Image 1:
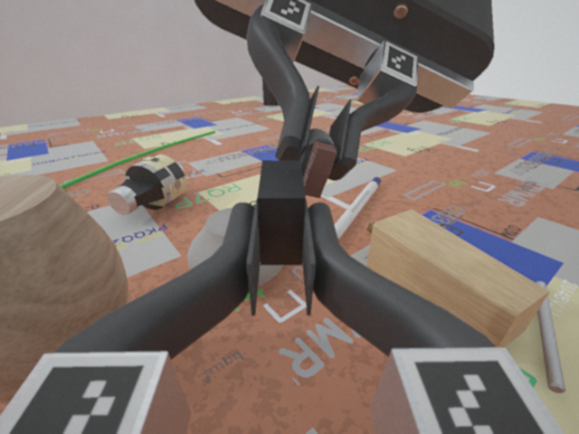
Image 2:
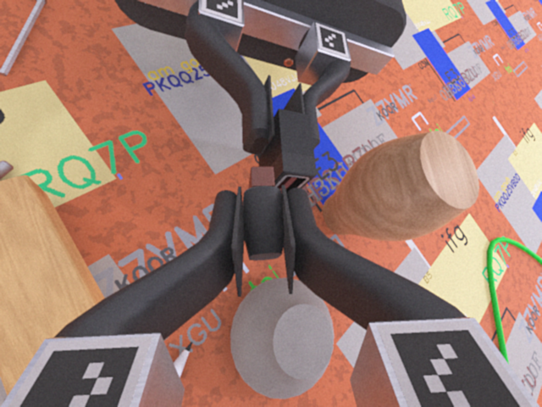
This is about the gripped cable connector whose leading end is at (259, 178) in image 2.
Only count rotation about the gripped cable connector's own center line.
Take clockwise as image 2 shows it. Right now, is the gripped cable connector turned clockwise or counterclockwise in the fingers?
Clockwise
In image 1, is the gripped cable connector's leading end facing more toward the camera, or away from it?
Toward
